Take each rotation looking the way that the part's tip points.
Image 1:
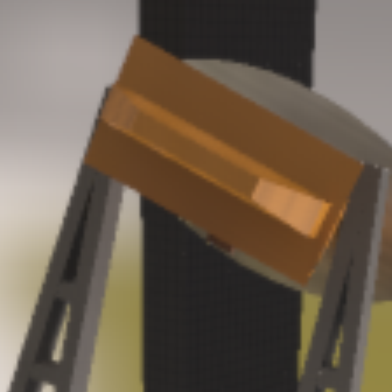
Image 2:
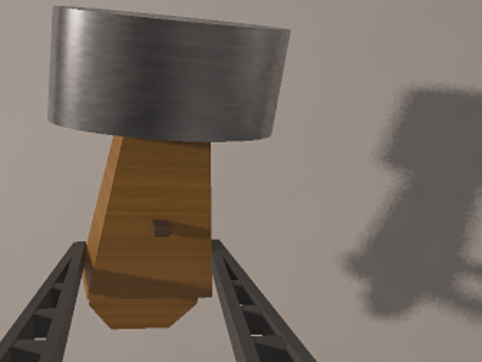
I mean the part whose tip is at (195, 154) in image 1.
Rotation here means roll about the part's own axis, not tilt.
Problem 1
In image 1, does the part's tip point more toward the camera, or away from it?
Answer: toward
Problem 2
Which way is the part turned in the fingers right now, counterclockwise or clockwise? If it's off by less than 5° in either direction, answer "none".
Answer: counterclockwise
